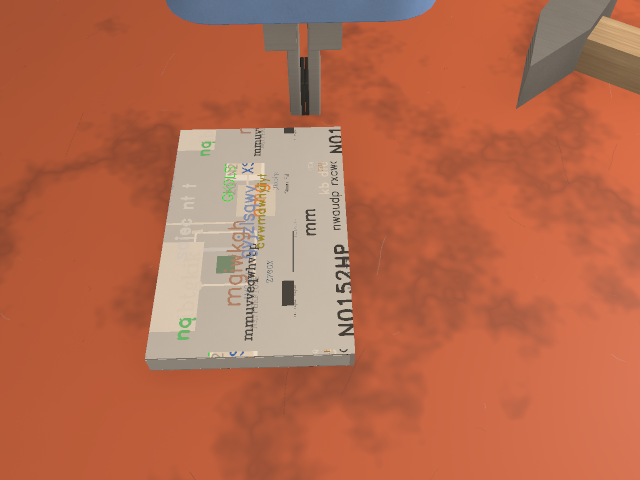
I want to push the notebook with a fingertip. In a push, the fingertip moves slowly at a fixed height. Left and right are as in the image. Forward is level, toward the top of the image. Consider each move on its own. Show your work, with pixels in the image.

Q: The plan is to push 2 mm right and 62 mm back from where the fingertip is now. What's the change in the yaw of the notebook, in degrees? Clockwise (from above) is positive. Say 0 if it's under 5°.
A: Center of mass: [257, 233]
Path: [305, 102] to [306, 180]
Looking along the push, its line passes 25 mm left of the center of mass.
Pushing on the left turns it clockwise.
Answer: 8

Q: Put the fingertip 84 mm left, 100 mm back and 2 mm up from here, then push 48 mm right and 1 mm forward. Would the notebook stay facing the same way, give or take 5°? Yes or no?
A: Center of mass: [257, 233]
Path: [131, 237] to [229, 235]
Looking along the push, its line passes 1 mm right of the center of mass.
That leaves almost no lever to turn it.
Answer: Yes

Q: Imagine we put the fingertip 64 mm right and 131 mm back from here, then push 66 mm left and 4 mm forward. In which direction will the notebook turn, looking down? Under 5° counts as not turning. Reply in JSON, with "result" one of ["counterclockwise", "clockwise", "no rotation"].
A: Center of mass: [257, 233]
Path: [439, 292] to [297, 285]
Looking along the push, its line passes 29 mm left of the center of mass.
Pushing on the left turns it clockwise.
Answer: {"result": "clockwise"}

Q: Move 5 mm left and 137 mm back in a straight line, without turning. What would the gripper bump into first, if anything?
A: Path of the gripper's tip: [305, 102] to [289, 303]
Height above the table: 5 mm to 5 mm
After 18 mm, a finger hits the notebook at [289, 128].
Answer: The notebook

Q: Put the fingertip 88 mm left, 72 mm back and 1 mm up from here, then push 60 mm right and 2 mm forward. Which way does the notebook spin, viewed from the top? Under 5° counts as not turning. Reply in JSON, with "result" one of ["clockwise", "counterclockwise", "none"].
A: Center of mass: [257, 233]
Path: [134, 195] to [249, 192]
Looking along the push, its line passes 27 mm left of the center of mass.
Pushing on the left turns it clockwise.
Answer: {"result": "clockwise"}

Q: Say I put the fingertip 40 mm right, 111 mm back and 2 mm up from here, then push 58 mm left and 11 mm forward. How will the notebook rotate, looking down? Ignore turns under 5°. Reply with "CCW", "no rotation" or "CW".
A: Center of mass: [257, 233]
Path: [385, 254] to [265, 235]
Looking along the push, its line passes 1 mm left of the center of mass.
That leaves almost no lever to turn it.
Answer: no rotation

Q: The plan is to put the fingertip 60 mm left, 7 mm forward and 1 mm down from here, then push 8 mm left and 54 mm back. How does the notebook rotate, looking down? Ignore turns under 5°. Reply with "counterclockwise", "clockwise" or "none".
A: Center of mass: [257, 233]
Path: [205, 95] to [179, 161]
Looking along the push, its line passes 53 mm right of the center of mass.
Pushing on the right turns it counterclockwise.
Answer: counterclockwise

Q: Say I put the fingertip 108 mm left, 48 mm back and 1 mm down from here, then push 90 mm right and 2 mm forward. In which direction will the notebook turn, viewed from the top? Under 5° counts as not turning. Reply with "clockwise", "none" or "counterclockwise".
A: Center of mass: [257, 233]
Path: [105, 163] to [270, 159]
Looking along the push, its line passes 52 mm left of the center of mass.
Pushing on the left turns it clockwise.
Answer: clockwise
